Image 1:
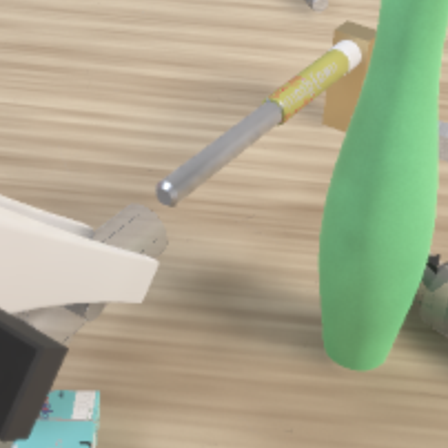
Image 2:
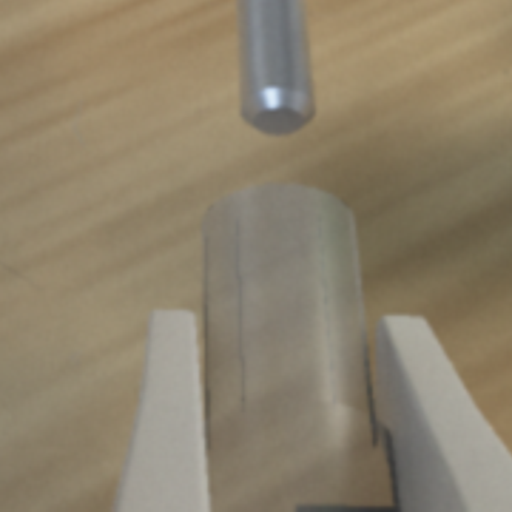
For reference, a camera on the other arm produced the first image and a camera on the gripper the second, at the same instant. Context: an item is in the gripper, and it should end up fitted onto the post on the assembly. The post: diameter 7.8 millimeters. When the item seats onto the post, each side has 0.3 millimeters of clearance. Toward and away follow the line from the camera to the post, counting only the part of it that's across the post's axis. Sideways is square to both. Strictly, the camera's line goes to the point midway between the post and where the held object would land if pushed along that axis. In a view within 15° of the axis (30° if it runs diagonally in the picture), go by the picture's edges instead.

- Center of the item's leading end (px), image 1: (145, 228)
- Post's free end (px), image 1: (163, 196)
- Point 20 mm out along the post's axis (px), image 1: (115, 233)
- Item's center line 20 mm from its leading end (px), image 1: (95, 268)
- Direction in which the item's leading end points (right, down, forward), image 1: [0.53, -0.38, 0.75]
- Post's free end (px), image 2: (278, 121)
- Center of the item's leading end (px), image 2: (278, 222)
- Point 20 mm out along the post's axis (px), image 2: (290, 311)
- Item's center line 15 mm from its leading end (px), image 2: (287, 371)
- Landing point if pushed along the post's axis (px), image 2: (273, 154)
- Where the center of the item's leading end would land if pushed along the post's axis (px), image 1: (162, 214)

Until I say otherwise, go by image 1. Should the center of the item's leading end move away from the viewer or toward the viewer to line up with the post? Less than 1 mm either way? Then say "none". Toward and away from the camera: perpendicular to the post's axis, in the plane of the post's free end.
Toward

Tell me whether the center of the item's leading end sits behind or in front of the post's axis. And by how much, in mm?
4.8 mm behind

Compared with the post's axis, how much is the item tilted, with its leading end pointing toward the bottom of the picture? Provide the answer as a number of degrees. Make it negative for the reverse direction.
0.0

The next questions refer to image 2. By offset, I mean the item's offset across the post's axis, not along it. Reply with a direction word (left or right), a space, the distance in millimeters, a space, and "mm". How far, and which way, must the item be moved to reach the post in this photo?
right 0.7 mm
